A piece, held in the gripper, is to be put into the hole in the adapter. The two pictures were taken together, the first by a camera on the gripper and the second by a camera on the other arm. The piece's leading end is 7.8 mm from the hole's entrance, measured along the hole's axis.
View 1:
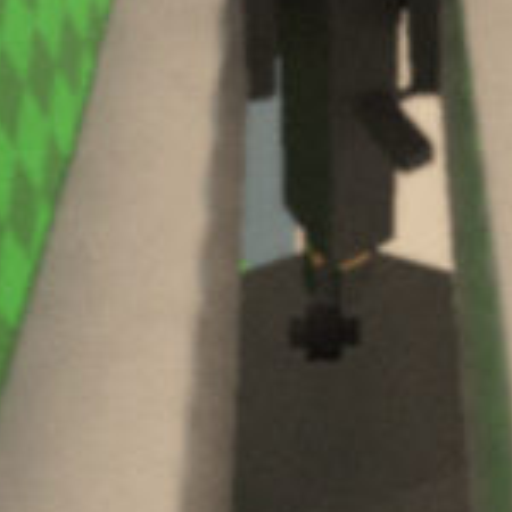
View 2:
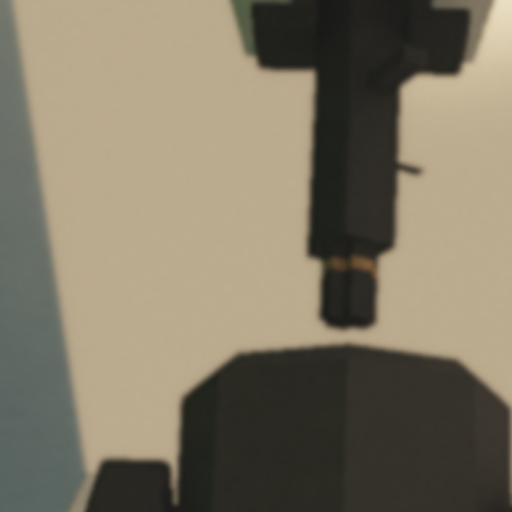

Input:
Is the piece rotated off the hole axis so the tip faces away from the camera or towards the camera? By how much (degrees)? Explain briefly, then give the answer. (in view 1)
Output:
If it were straight, the piece would be seen about 41° from end-on
It's seen about 41° from end-on
Its rear end leans 41 - 41 = 0°
Answer: 0°
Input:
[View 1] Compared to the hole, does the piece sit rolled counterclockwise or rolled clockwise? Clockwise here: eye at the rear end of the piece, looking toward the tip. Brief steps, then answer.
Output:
Across its tip, its midline runs from [309, 296] to [365, 270]
Matched to the hole, that would run from [305, 284] to [370, 283]
So it's rolled about 29° counterclockwise
Answer: Counterclockwise
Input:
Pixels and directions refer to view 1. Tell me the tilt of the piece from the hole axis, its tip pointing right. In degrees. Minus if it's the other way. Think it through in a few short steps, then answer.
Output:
Tip at [337, 283]
30 mm back along its center line: [338, 39]
If it were straight, that would be at [334, 40]
The difference has a component of 4.2 px right
At about 11.86 px/mm, that's 4.2 / 11.86 = 0.4 mm
Its rear end leans asin(0.4 / 30) = 1° that way, so its tip points left
Answer: -1
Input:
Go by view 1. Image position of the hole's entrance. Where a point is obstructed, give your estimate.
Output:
[324, 331]
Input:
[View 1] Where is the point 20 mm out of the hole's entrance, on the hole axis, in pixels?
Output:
[321, 183]
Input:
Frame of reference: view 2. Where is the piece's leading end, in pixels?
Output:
[347, 323]
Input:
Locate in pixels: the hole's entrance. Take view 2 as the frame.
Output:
[333, 392]
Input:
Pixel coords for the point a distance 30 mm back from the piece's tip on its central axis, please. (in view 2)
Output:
[357, 77]
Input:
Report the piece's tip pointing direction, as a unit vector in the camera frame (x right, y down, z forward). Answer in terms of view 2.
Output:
[-0.03, 0.98, -0.20]
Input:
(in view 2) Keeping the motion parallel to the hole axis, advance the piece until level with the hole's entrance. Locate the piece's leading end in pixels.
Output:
[345, 390]
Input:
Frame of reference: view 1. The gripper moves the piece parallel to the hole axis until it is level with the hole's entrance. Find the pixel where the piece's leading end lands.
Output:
[338, 339]
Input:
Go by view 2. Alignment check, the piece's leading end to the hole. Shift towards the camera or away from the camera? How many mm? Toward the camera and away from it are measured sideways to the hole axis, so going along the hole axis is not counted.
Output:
Away, 0.9 mm
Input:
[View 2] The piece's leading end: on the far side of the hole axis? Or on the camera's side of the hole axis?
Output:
Camera's side
